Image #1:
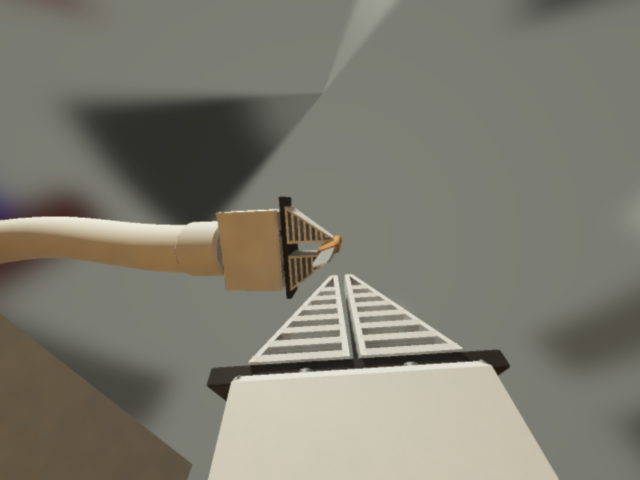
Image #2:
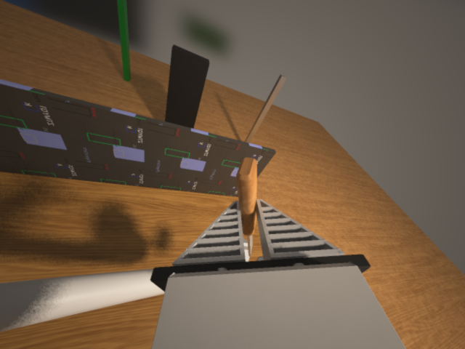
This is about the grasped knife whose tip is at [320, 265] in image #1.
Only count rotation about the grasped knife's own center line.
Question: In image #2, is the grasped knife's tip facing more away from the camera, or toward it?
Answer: away

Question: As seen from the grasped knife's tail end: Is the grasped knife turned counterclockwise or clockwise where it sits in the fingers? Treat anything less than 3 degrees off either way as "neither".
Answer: clockwise
